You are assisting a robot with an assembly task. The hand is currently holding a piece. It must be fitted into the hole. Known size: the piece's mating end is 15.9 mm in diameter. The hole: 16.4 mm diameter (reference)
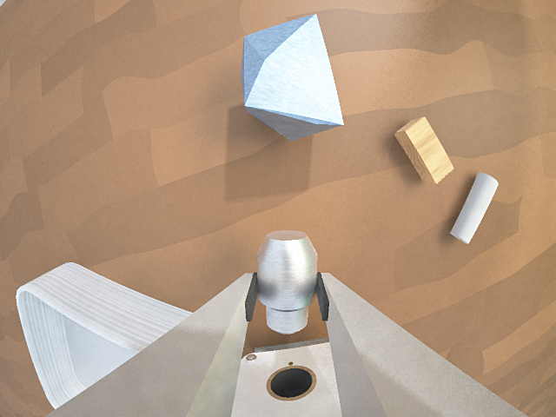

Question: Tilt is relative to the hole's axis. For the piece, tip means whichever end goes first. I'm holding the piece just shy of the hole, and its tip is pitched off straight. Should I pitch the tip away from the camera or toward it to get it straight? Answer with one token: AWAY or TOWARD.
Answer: TOWARD
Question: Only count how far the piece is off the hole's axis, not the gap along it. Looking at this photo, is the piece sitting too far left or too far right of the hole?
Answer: It's sitting too far right.
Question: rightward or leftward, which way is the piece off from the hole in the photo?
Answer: rightward
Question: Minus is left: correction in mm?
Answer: -4 mm
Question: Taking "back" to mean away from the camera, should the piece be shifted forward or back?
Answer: forward
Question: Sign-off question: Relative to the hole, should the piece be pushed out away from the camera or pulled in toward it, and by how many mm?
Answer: In toward the camera, 13 mm
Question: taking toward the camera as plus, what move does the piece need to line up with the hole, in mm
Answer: +13 mm
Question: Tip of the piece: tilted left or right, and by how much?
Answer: Left by 10°
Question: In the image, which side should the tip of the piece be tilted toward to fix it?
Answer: Right
